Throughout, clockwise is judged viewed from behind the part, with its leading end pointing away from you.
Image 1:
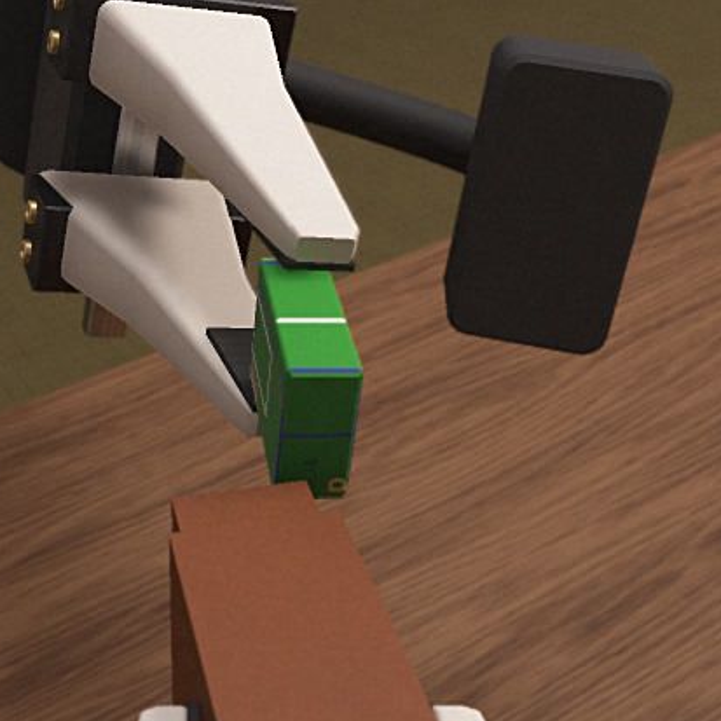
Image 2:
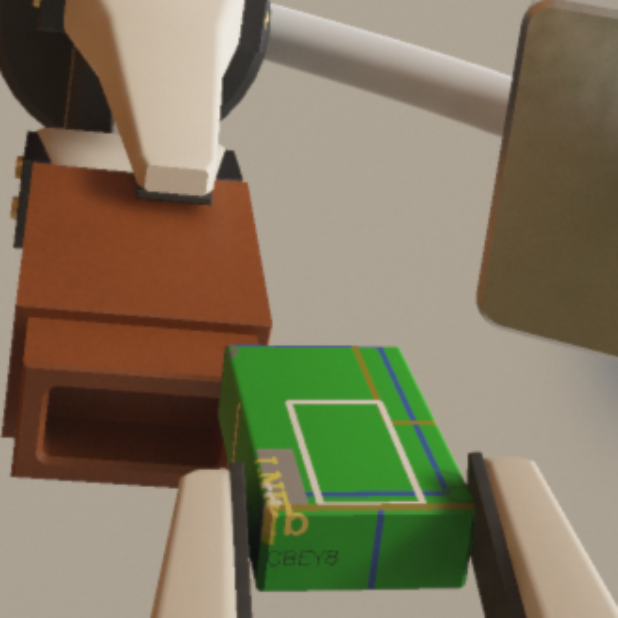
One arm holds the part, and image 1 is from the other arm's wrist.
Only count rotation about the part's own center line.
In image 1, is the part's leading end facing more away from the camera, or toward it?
toward
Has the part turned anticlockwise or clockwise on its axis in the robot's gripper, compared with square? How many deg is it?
7.8° clockwise
